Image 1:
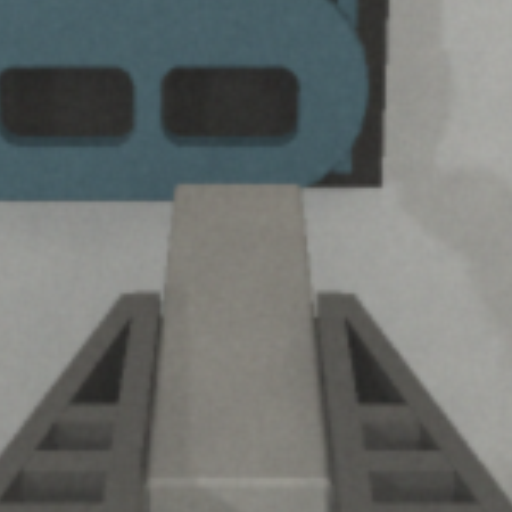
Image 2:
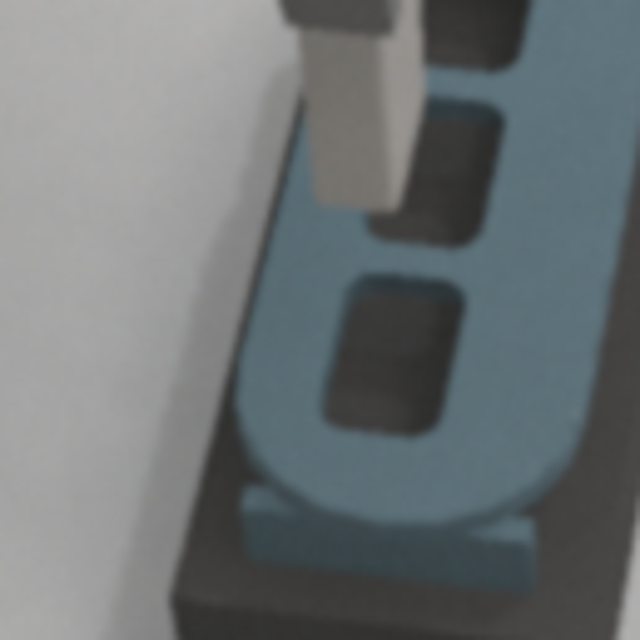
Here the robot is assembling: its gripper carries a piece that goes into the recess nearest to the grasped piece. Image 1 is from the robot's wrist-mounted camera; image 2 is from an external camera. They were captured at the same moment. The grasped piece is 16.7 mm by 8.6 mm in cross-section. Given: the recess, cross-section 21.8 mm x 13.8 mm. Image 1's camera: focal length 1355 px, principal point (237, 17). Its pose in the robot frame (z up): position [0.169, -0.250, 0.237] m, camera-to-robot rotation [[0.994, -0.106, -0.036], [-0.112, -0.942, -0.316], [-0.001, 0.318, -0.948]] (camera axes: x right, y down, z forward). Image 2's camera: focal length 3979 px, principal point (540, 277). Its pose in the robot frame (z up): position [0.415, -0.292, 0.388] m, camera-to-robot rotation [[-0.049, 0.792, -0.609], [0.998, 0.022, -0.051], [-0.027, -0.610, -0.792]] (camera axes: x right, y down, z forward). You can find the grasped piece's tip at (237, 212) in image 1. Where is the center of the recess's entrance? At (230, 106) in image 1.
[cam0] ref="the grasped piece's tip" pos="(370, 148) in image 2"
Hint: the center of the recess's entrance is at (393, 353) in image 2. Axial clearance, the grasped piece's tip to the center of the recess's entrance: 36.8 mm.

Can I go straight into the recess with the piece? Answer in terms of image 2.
Yes. It's lined up and straight, so push it straight in.
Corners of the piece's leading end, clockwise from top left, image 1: (178, 186), (297, 186), (296, 238), (179, 238)
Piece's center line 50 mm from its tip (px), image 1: (237, 444)
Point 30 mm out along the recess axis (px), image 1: (228, 189)
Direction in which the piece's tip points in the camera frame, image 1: [0.00, -0.31, 0.95]
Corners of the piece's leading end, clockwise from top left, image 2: (348, 86), (420, 94), (392, 211), (319, 203)
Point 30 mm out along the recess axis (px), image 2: (376, 180)
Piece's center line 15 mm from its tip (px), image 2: (362, 51)
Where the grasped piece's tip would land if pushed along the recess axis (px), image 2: (390, 362)
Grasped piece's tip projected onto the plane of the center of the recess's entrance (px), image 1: (238, 106)
